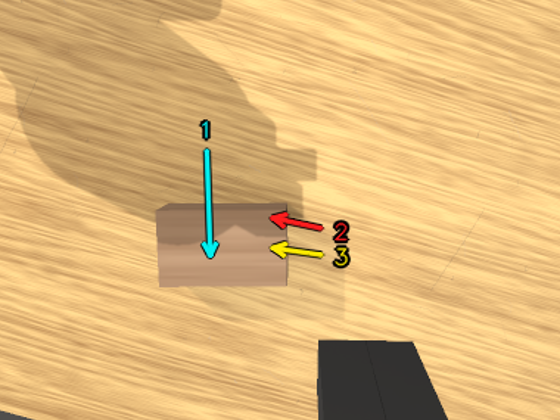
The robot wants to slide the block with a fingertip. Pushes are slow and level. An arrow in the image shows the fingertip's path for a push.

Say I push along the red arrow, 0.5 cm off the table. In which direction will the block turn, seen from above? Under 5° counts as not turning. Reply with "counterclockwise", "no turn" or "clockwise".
counterclockwise
